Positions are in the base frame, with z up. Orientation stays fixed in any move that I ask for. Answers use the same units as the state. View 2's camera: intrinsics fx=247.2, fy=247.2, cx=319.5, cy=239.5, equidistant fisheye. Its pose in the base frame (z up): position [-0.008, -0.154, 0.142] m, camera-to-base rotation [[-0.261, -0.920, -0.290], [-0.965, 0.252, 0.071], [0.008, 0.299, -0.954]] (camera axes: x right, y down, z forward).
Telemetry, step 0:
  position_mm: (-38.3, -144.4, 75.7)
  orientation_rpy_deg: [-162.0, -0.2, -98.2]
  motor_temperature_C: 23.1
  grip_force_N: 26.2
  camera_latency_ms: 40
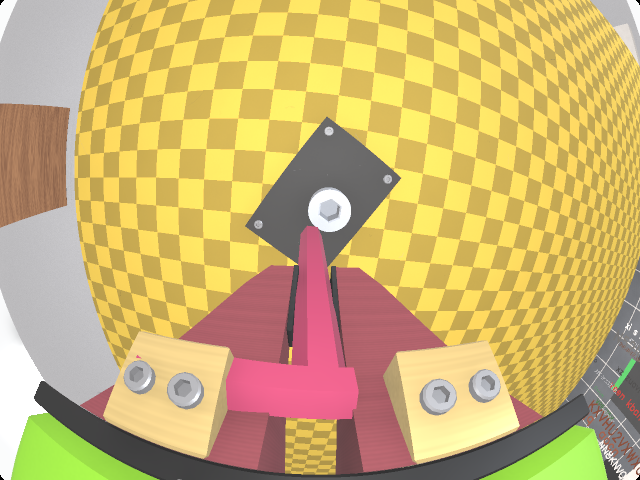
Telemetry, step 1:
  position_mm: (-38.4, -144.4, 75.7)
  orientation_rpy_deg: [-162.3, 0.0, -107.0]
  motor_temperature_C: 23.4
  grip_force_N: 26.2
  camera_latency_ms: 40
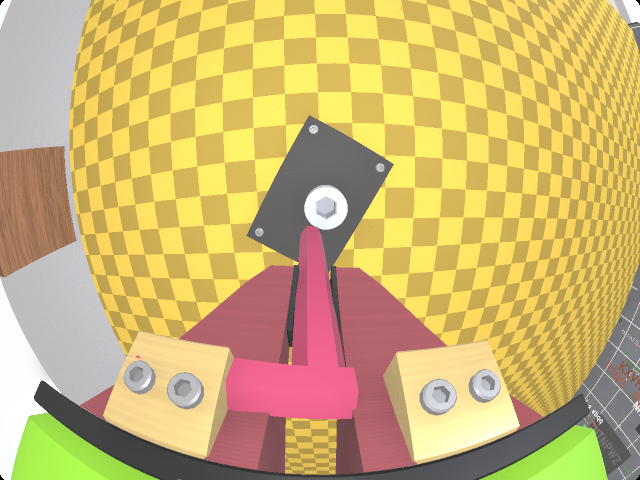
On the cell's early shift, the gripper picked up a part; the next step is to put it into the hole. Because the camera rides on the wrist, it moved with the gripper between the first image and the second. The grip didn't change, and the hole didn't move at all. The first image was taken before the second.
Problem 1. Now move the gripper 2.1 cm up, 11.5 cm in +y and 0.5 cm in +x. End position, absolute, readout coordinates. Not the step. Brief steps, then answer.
Now at (-38.4, -144.4, 75.7)
Move by (5.0, 115.0, 21.0)
x: -38.4 + 5.0 = -33.4
y: -144.4 + 115.0 = -29.4
z: 75.7 + 21.0 = 96.7
Final answer: (-33.4, -29.4, 96.7)

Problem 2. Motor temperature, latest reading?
23.4 C
